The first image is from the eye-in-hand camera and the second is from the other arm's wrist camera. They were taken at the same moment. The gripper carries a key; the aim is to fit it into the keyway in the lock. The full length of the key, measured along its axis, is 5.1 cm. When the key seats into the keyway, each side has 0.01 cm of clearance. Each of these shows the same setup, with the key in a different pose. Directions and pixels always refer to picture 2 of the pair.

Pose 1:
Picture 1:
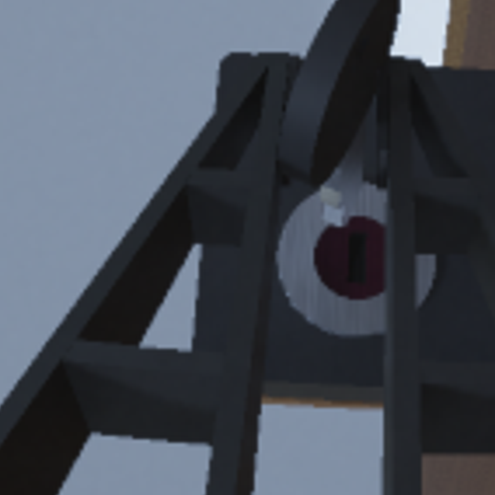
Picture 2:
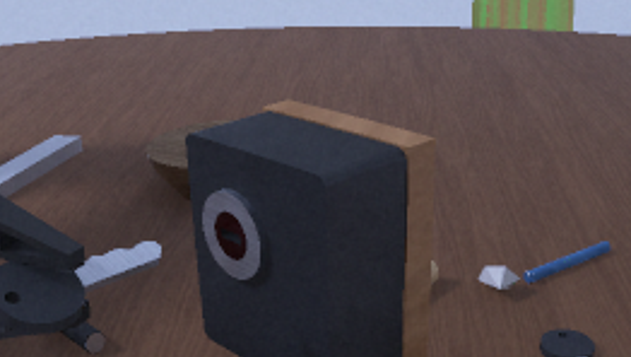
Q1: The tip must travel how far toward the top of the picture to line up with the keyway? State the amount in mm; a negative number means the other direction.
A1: -4.2

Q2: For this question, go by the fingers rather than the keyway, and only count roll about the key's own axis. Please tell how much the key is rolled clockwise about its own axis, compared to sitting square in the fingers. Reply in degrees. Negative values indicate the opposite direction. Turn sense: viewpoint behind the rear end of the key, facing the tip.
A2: 23
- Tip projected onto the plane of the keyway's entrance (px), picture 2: (229,220)

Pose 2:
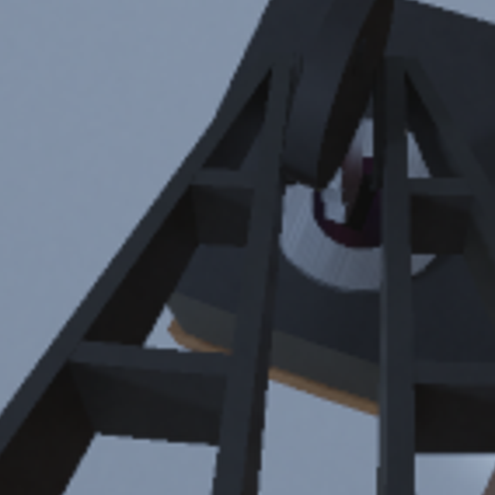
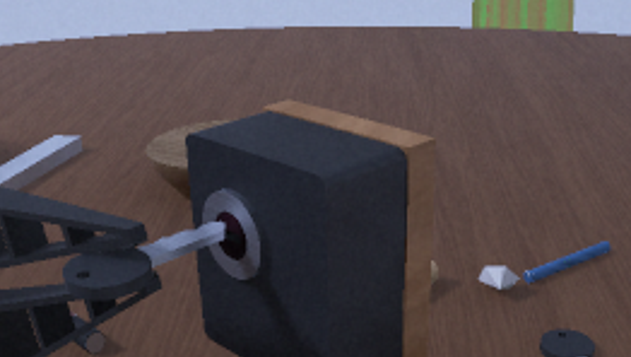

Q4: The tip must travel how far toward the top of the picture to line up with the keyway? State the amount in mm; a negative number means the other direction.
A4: -3.2

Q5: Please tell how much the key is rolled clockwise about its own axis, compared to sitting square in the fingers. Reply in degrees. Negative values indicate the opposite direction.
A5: 19
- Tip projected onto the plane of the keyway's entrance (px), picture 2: (224,226)

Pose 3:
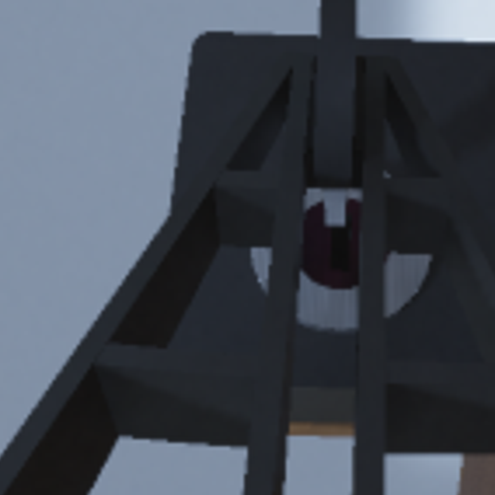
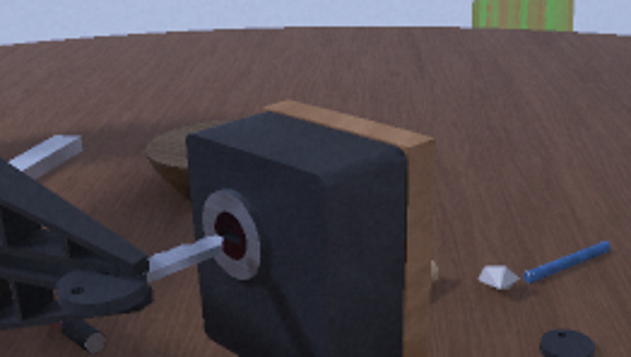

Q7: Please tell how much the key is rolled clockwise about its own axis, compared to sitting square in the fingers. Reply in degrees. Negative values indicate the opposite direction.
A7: 0
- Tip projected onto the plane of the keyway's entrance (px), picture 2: (235,235)
